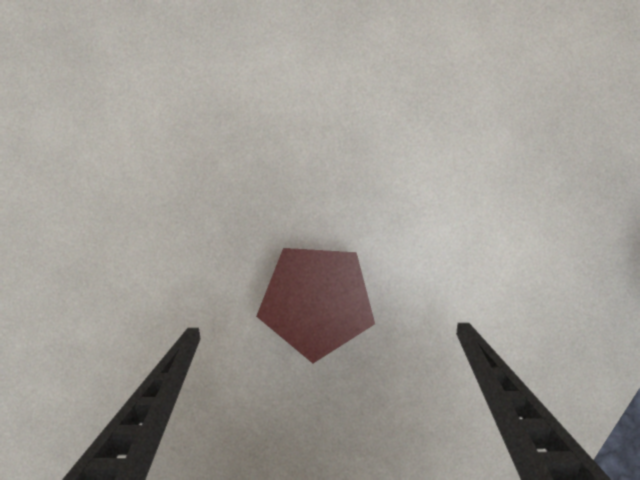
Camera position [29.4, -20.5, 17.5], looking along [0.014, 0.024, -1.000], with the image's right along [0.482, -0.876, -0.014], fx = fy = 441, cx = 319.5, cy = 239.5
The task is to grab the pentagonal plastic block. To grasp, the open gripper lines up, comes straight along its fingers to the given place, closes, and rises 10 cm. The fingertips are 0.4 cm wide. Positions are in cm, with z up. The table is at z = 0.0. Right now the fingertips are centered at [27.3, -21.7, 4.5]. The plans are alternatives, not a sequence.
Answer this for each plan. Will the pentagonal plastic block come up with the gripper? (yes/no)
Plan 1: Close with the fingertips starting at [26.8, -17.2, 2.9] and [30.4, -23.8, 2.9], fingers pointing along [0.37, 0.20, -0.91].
no
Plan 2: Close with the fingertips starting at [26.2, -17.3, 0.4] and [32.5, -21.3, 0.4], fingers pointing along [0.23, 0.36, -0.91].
no
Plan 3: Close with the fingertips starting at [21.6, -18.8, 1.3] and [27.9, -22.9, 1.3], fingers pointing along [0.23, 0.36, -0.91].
no
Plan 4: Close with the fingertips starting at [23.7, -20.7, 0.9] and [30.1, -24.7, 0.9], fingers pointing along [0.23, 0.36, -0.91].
no
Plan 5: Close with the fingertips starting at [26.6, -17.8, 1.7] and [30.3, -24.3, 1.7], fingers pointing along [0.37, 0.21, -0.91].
yes
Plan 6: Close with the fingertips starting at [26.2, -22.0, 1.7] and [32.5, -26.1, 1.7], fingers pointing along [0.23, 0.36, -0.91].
no
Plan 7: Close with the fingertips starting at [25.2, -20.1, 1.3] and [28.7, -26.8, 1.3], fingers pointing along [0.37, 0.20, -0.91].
no
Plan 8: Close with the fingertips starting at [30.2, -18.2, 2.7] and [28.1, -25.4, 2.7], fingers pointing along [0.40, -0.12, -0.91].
no
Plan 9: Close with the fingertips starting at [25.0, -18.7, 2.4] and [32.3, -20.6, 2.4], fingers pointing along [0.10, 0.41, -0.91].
no
